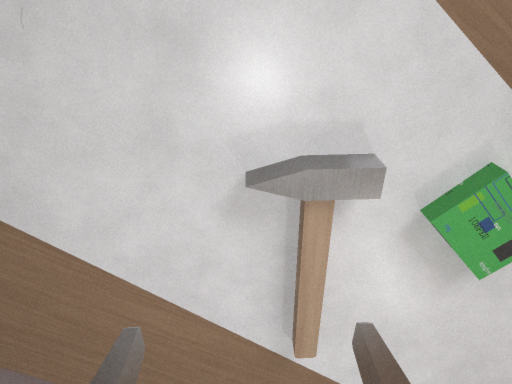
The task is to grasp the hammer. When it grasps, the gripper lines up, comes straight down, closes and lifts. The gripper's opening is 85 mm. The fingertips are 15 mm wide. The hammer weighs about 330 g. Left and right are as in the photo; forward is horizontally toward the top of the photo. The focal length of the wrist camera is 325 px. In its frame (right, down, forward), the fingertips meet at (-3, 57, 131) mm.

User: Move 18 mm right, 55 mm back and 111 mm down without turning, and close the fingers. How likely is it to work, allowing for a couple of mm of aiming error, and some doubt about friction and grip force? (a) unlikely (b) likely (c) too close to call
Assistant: c

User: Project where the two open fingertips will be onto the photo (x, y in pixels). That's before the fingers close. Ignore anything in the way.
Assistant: (218, 257) and (326, 255)

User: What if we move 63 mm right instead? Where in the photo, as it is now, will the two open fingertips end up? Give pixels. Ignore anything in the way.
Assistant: (301, 333) and (507, 328)

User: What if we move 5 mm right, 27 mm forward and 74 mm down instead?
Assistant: (180, 187) and (332, 186)

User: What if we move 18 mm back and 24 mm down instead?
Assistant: (162, 317) and (334, 314)

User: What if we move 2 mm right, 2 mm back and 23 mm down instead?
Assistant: (161, 295) and (343, 291)

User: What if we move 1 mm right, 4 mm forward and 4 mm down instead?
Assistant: (147, 320) and (355, 316)

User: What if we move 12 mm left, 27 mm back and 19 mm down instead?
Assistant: (138, 338) and (310, 335)

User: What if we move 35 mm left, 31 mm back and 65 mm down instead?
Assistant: (122, 279) and (260, 276)
